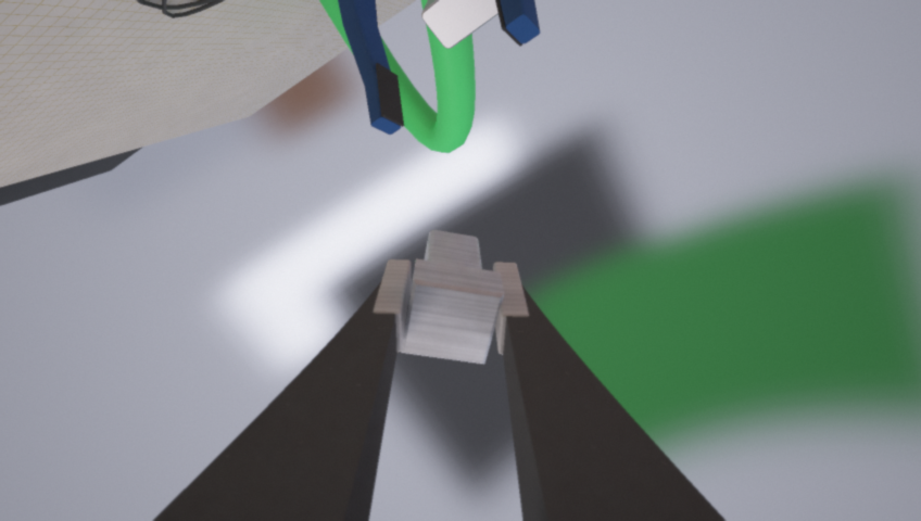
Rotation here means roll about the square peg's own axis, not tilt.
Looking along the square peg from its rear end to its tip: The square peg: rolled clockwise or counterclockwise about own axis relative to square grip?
Clockwise

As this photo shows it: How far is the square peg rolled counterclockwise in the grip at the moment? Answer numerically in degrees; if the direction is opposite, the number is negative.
-9.4

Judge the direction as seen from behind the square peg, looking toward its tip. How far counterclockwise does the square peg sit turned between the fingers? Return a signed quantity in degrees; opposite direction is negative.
-9.4
